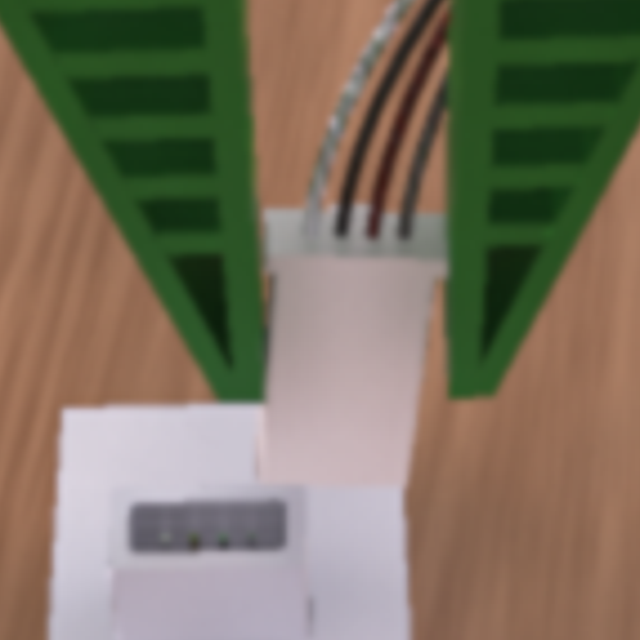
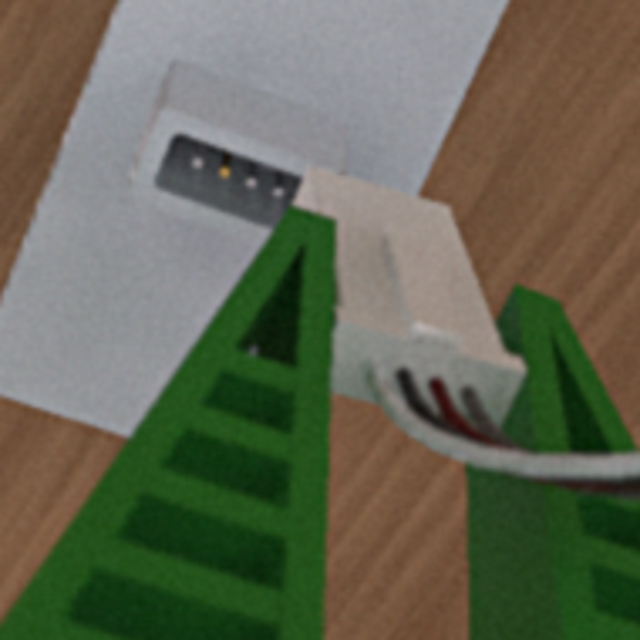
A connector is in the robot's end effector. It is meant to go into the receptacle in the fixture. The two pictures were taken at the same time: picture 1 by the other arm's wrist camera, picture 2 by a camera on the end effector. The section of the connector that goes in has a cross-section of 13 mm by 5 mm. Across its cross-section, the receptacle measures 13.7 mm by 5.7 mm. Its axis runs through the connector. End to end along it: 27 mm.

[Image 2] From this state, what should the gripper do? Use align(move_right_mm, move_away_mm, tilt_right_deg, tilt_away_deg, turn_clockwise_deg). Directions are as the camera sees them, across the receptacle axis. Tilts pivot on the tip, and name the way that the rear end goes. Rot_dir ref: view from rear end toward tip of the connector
align(-11.4, -0.3, -6, 1, 1)
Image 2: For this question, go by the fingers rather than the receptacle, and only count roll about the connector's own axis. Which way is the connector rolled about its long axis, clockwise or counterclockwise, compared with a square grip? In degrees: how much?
Counterclockwise, 1°
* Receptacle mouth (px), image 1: (207, 526)
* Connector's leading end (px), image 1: (330, 467)
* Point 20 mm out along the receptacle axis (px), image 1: (194, 373)
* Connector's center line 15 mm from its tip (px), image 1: (344, 343)
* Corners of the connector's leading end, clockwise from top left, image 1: (255, 444), (403, 448), (407, 490), (256, 486)
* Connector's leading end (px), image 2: (369, 210)
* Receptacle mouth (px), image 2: (237, 185)
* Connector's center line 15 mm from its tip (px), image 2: (394, 295)
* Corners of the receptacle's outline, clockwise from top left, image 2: (174, 130), (323, 184), (299, 239), (150, 186)
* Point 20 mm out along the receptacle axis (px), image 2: (224, 304)
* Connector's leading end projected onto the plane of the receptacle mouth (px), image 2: (369, 192)
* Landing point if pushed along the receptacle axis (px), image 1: (331, 490)
